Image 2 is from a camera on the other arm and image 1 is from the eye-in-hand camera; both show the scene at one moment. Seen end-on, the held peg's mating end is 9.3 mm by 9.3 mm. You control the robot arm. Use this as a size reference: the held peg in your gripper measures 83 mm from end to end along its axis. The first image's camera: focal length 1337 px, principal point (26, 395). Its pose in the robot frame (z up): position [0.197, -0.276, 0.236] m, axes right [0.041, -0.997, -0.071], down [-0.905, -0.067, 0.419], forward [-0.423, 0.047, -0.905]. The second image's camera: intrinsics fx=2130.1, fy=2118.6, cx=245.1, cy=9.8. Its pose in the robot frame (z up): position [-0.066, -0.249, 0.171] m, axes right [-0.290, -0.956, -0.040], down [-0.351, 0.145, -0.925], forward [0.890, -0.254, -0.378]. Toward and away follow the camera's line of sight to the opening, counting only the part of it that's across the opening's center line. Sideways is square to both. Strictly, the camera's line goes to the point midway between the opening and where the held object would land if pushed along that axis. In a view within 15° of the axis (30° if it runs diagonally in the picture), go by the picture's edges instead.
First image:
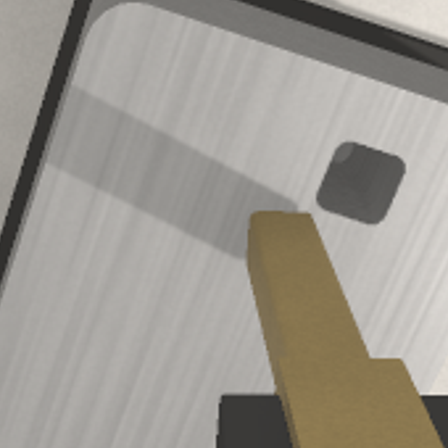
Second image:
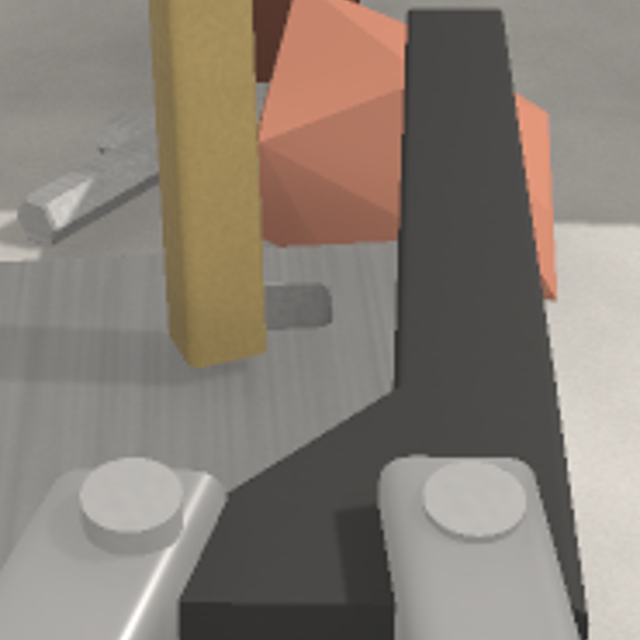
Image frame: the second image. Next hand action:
Turn the held peg 18 degrees clockwise, as seen from its back end. Shift the held peg 8.1 mm right and 11.4 mm to the far side. Then slide it straight in.
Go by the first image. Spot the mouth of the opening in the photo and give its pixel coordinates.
(360, 183)
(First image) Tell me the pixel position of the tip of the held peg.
(279, 241)
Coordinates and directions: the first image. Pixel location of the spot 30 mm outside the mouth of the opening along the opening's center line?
(398, 249)
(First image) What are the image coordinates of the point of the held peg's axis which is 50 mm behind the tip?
(324, 381)
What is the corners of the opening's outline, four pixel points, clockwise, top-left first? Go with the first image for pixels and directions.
(340, 138), (409, 161), (379, 227), (312, 205)
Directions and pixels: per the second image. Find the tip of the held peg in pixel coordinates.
(217, 341)
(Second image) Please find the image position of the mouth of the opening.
(286, 305)
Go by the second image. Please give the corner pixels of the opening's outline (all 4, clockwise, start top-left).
(240, 285), (327, 281), (334, 326), (243, 331)
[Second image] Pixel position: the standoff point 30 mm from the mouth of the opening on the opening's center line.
(277, 75)
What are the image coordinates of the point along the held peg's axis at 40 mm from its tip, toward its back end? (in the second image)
(200, 15)
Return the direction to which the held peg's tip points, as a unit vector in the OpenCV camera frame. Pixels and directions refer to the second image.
[0.04, 0.93, 0.38]
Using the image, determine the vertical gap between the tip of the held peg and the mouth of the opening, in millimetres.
2.4 mm
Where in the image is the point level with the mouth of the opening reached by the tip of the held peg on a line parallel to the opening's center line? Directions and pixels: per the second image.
(218, 359)
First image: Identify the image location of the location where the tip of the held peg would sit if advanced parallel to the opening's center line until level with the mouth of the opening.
(277, 236)
